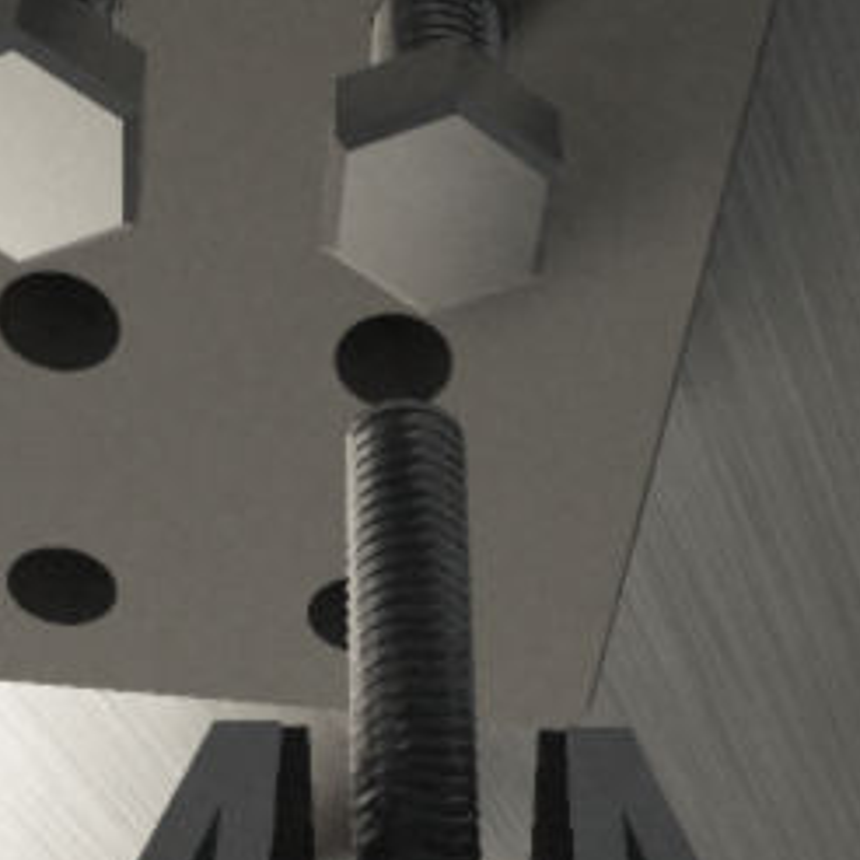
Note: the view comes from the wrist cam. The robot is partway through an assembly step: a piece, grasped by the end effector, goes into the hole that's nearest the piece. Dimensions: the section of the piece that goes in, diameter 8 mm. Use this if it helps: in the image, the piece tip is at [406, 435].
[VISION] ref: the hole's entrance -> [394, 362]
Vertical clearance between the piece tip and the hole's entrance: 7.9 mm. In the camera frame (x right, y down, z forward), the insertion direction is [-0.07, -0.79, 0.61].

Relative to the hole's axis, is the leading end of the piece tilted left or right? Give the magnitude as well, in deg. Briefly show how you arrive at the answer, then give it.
Leading end at [406, 435]
30 mm back along its center line: [415, 821]
If it were straight, that would be at [406, 772]
The difference has a component of 9.8 px right
At about 16.95 px/mm, that's 9.8 / 16.95 = 0.6 mm
Its rear end leans asin(0.6 / 30) = 1° that way, so its leading end points left
Answer: left, 1°

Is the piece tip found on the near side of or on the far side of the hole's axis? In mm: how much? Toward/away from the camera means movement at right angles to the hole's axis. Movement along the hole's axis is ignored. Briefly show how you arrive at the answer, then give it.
Leading end at [406, 435], hole at [394, 362]
Gap along the axis ≈ 7.9 mm
Pushed straight in, it lands at [406, 361]
Its miss has a component of 1.6 px to the near side
Scale that way ≈ 11.77 px/mm
Offset = 1.6 / 11.77 = 0.1 mm
Answer: near side, 0.1 mm

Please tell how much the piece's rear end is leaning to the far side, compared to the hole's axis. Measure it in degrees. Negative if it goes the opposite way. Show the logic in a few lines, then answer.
Leading end at [406, 435]
30 mm back along its center line: [415, 821]
If it were straight, that would be at [406, 772]
The difference has a component of 53.4 px to the far side
At about 11.01 px/mm, that's 53.4 / 11.01 = 4.9 mm
Its rear end leans asin(4.9 / 30) = 9° that way, so its leading end points to the near side
Answer: 9

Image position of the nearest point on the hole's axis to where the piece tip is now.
[393, 436]
